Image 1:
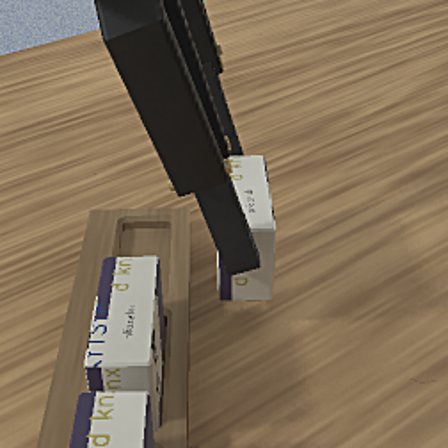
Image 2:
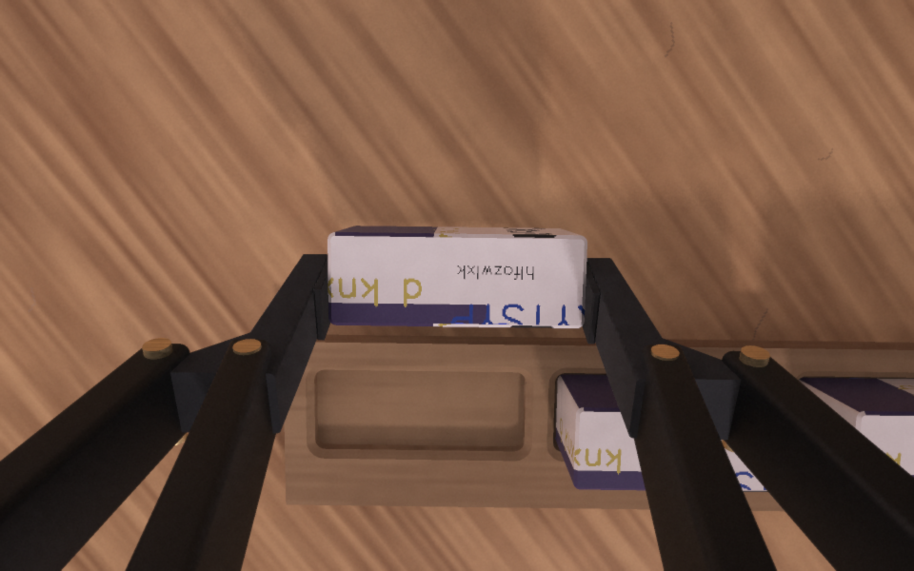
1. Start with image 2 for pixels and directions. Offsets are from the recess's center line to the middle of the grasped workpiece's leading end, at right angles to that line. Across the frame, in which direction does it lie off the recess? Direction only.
right
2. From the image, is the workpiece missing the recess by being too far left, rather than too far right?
No
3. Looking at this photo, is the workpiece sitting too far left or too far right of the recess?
It's sitting too far right.
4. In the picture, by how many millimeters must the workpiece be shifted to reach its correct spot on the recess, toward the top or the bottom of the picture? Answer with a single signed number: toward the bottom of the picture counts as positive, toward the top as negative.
+41.3 mm
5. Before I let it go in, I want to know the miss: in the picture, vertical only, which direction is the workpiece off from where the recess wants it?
Up
